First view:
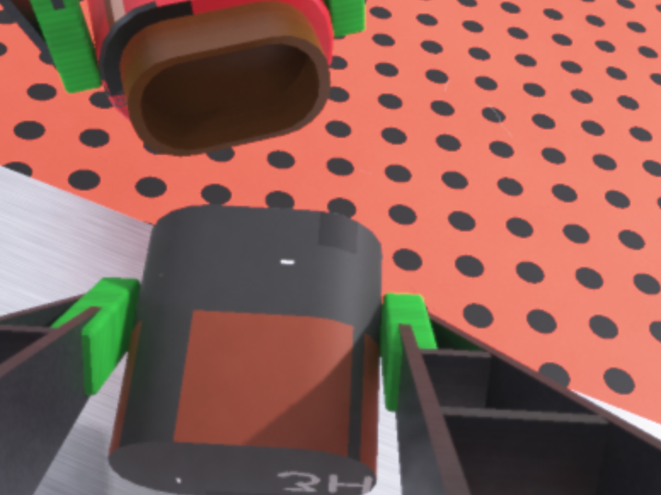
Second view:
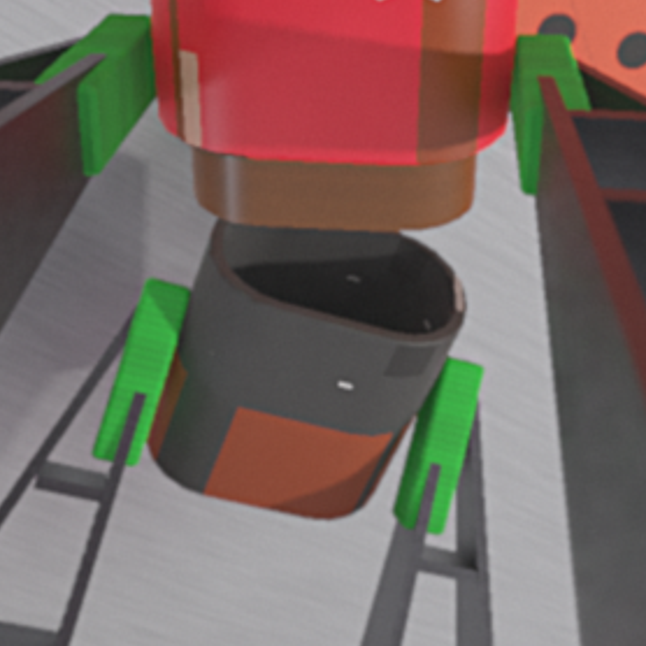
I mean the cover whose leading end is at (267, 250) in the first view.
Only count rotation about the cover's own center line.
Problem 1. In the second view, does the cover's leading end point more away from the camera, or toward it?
Toward

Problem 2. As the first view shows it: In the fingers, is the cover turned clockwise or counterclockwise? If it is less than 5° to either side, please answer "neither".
neither

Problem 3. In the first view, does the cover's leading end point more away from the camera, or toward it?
Away
